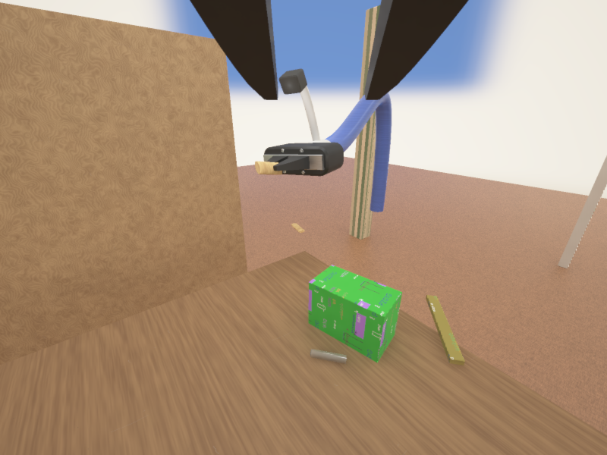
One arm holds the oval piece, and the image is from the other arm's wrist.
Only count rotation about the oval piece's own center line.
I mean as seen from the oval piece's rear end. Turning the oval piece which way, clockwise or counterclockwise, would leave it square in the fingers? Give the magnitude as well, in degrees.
Counterclockwise, 21.4°
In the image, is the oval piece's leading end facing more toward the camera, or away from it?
Toward
